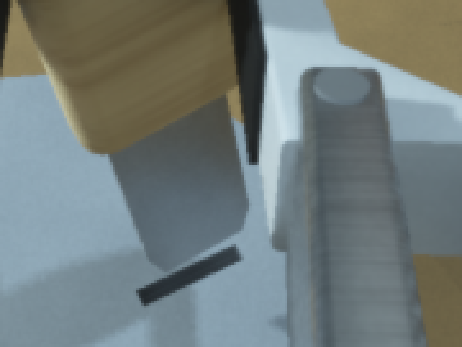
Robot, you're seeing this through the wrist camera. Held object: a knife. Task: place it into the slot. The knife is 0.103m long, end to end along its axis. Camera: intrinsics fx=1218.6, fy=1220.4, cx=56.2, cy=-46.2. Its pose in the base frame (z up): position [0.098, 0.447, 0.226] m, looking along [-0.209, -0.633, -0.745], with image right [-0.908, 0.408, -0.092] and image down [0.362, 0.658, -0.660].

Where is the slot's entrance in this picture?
(190, 274)
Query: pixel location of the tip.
(202, 249)
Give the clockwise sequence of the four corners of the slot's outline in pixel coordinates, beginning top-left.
(135, 290), (235, 244), (244, 259), (143, 306)
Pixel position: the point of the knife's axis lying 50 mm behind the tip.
(155, 87)
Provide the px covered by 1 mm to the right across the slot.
6.1
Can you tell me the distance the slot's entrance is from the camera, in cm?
21.1 cm
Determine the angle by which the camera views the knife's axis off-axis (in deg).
25 degrees
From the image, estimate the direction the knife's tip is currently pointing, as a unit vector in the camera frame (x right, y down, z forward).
[0.21, 0.60, 0.77]
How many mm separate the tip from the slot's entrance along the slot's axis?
10.0 mm
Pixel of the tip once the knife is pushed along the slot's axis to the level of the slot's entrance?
(202, 278)
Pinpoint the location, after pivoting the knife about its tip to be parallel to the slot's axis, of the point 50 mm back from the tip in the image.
(201, 62)
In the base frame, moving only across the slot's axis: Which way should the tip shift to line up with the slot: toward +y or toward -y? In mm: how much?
-y, 1.4 mm
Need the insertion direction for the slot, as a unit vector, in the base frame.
[0.00, 0.00, -1.00]
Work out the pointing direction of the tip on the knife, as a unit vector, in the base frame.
[-0.14, -0.01, -0.99]
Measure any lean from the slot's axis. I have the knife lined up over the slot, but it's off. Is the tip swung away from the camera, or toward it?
Away from the camera.
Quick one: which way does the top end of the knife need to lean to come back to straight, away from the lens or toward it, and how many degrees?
Away from the lens, 4°
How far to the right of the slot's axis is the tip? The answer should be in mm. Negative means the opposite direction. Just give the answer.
+2.1
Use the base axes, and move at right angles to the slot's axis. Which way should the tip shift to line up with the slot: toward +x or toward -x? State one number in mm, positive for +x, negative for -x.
+1.6
